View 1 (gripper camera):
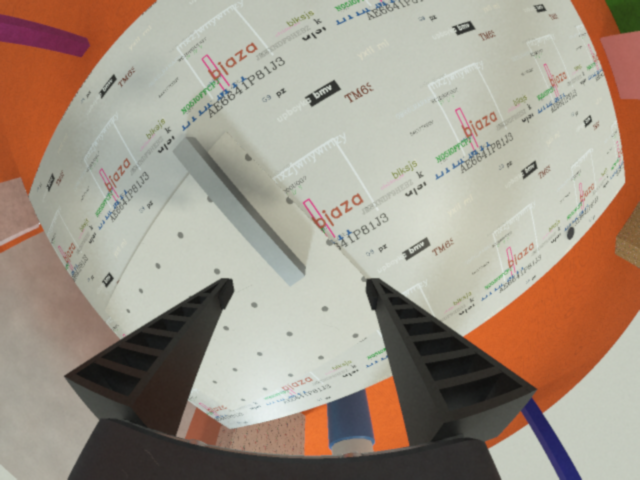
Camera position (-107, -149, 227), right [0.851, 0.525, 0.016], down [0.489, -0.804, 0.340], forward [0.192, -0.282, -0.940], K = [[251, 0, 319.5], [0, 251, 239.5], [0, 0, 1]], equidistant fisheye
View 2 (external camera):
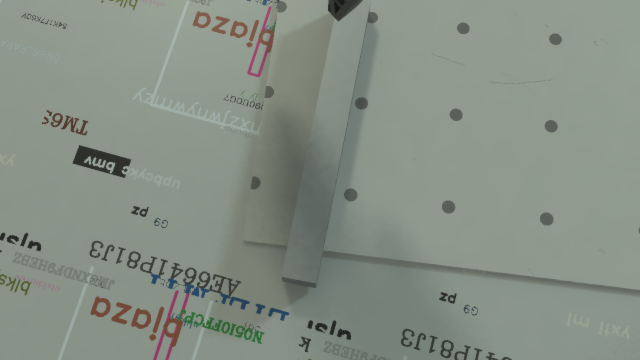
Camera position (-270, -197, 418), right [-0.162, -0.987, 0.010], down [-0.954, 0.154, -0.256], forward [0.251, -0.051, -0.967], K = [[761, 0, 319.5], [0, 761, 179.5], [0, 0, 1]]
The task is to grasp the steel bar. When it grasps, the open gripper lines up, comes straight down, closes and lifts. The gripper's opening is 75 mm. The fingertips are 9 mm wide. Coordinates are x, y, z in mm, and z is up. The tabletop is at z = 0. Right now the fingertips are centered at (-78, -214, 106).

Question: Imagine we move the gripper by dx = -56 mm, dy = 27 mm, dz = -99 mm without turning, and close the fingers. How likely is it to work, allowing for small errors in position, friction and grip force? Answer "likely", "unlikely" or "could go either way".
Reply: unlikely
